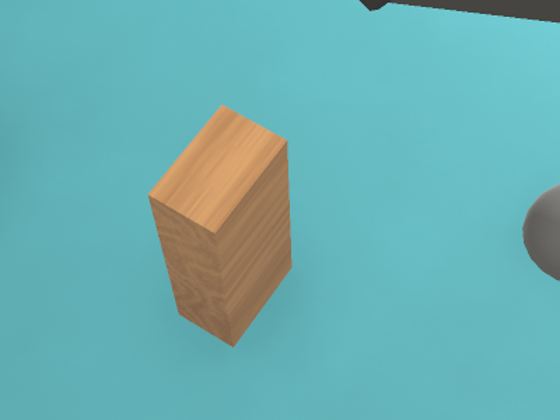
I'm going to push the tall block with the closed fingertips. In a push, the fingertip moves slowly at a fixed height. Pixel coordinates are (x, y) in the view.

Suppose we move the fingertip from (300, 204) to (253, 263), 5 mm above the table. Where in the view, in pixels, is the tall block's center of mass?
(228, 235)

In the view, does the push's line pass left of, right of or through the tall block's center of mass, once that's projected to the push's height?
Through it

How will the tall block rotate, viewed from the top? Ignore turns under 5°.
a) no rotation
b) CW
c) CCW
a
